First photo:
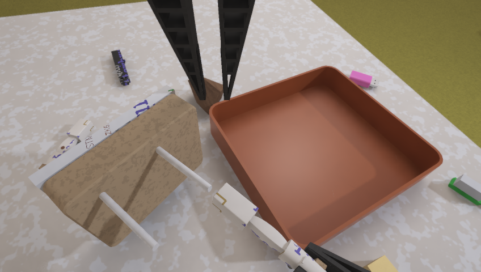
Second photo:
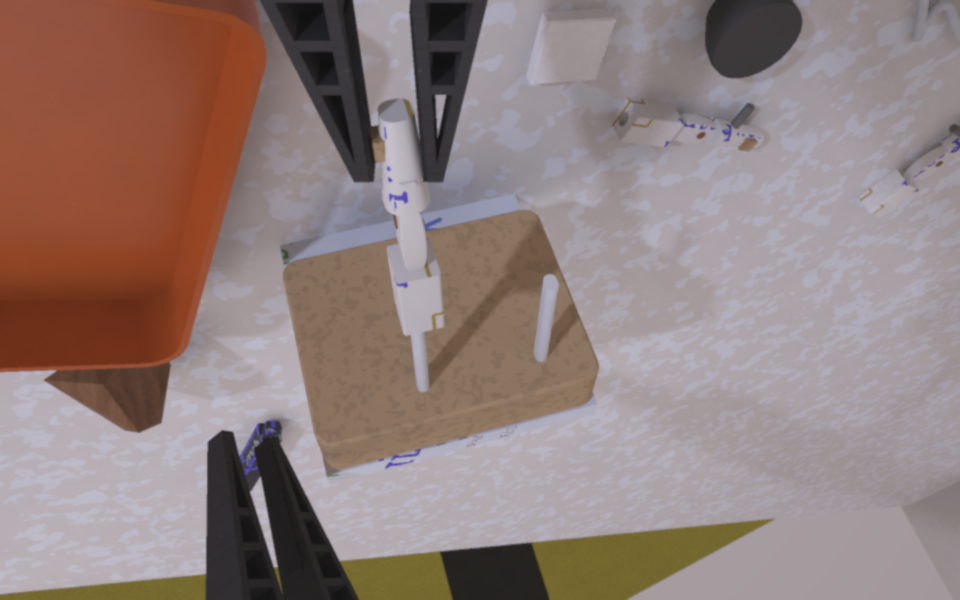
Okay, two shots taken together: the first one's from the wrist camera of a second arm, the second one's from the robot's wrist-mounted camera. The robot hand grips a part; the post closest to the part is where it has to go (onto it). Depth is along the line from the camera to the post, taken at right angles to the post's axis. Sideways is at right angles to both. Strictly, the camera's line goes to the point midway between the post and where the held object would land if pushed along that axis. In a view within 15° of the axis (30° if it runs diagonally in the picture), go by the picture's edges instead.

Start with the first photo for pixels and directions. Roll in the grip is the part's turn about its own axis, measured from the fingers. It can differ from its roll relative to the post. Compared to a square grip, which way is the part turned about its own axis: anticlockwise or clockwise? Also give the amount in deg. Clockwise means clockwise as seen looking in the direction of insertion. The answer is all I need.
Anticlockwise, 15 degrees
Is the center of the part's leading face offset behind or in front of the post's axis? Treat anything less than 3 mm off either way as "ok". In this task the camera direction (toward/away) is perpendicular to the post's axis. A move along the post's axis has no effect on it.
In front
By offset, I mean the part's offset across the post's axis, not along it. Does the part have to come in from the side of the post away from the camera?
No
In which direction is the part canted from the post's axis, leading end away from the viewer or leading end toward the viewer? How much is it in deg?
Toward, 6 degrees
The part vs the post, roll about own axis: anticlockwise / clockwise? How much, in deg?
Clockwise, 1 degree
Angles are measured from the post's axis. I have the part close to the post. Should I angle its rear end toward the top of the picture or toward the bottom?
Top
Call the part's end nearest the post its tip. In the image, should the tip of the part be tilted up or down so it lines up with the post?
down
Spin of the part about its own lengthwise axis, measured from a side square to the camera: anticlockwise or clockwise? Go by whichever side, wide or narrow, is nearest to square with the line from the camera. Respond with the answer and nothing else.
Clockwise
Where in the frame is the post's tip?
[209, 189]
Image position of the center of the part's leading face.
[218, 193]
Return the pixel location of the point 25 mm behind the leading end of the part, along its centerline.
[258, 226]
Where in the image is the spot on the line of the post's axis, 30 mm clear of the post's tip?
[255, 224]
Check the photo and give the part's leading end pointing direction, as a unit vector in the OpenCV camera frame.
[-0.78, -0.57, 0.27]
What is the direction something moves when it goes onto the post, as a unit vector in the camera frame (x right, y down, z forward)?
[-0.79, -0.50, 0.35]
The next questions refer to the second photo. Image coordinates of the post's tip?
[415, 314]
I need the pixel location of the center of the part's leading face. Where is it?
[419, 313]
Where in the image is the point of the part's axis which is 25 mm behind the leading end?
[411, 246]
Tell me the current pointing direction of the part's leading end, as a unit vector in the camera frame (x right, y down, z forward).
[0.01, 0.62, 0.79]
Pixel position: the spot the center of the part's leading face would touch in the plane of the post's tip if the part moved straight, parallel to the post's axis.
[420, 327]
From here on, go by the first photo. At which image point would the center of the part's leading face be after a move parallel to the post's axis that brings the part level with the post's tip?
[208, 186]
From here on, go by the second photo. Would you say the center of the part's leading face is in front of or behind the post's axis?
In front
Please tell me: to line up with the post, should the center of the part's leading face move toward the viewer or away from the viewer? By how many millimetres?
Away, 4 mm
